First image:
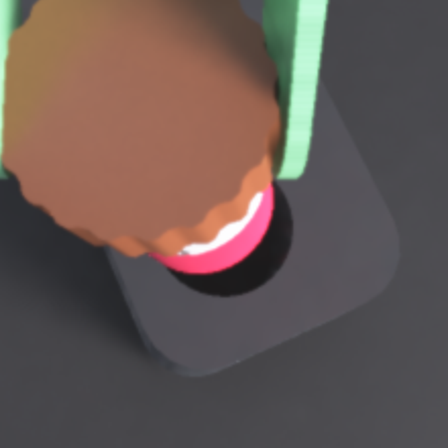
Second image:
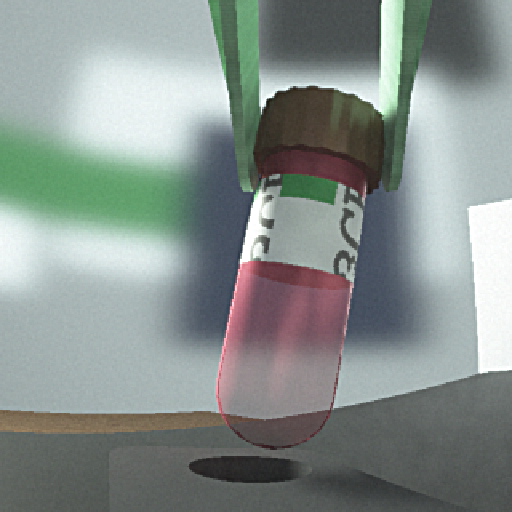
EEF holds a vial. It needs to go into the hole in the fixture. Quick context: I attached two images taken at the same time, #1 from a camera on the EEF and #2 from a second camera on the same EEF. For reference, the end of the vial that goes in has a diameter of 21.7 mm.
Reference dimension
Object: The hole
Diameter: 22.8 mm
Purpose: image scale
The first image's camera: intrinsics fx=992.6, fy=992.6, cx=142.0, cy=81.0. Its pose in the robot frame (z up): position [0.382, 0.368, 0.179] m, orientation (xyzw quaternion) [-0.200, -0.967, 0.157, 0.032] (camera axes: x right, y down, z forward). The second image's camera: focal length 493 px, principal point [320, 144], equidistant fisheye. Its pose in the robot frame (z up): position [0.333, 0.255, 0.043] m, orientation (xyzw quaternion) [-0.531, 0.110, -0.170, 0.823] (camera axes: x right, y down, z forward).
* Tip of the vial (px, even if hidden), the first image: [205, 209]
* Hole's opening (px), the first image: [222, 225]
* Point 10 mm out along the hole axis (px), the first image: [227, 213]
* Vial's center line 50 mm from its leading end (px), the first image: [158, 137]
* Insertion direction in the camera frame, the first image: [0.00, 0.32, 0.95]
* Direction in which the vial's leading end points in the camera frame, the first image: [0.16, 0.28, 0.95]
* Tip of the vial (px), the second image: [265, 446]
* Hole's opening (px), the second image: [250, 468]
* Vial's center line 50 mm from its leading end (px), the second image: [311, 194]
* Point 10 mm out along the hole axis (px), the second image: [250, 417]
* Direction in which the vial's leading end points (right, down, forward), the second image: [-0.16, 0.89, -0.44]
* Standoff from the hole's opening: 4.8 mm
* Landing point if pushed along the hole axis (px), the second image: [265, 470]
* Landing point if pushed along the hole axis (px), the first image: [203, 215]
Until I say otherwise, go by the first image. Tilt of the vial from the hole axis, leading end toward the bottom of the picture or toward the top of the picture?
Up
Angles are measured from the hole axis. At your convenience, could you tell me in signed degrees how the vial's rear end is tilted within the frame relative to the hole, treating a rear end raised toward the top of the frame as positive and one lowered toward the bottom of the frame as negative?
-2°
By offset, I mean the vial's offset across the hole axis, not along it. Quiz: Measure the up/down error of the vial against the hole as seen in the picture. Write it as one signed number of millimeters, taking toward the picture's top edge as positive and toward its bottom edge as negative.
+1.6 mm
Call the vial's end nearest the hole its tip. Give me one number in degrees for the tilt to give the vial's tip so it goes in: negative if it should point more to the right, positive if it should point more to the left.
+9°
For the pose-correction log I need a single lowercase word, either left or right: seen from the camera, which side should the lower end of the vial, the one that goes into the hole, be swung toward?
left
